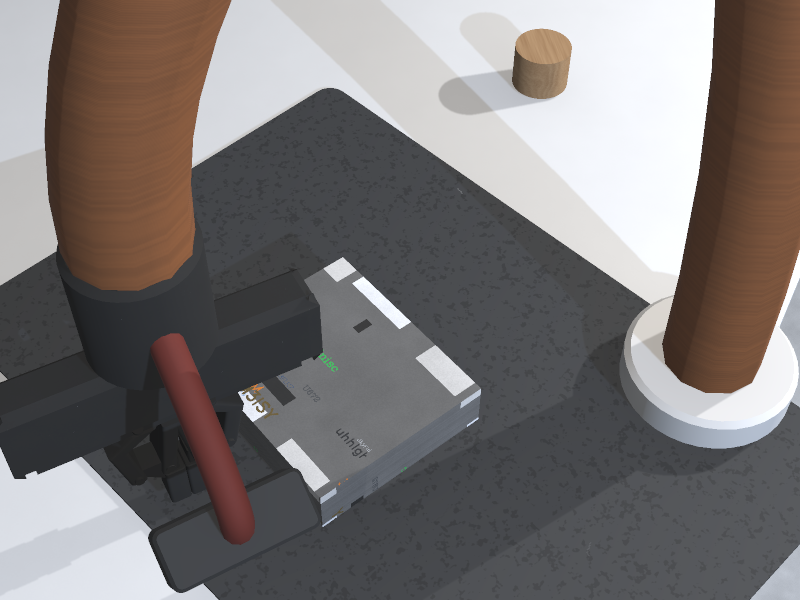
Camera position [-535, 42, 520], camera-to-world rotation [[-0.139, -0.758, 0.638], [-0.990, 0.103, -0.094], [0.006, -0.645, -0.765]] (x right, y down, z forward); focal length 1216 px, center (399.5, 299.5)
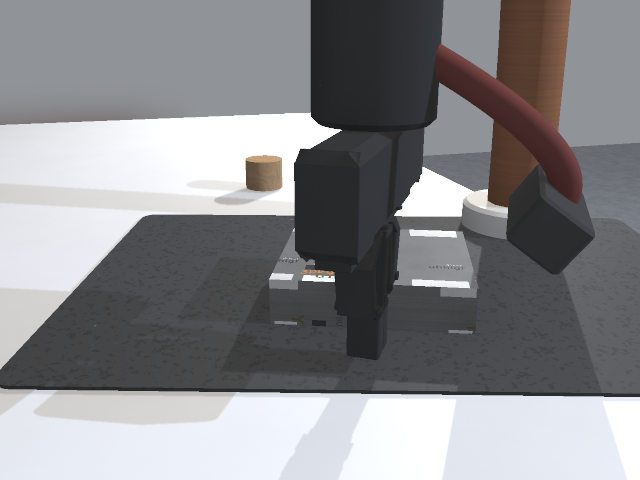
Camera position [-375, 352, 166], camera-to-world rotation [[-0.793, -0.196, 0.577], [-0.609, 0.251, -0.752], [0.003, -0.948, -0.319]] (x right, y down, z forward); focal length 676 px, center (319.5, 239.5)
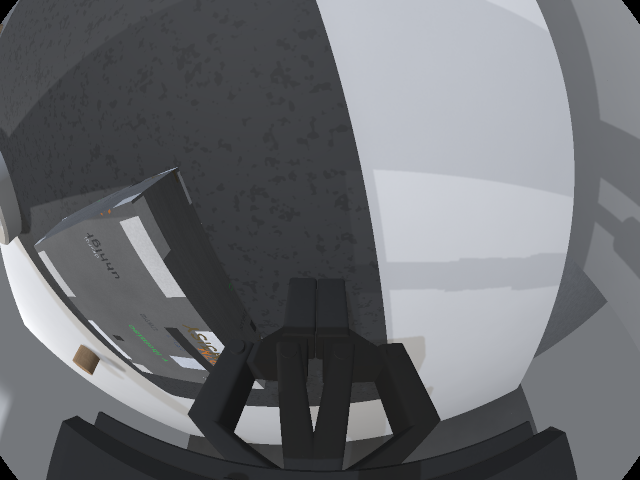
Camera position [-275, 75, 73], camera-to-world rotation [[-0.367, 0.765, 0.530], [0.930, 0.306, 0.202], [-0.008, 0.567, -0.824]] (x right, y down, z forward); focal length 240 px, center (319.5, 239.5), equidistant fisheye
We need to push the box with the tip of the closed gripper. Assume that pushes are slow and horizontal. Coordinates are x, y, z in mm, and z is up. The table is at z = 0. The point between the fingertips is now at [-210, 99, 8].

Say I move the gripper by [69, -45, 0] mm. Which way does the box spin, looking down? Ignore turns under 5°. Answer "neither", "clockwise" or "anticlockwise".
clockwise

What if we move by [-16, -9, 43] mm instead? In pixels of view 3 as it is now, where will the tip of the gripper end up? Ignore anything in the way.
[303, 375]

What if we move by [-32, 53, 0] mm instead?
[465, 269]

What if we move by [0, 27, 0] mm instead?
[375, 307]

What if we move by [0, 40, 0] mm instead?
[399, 312]
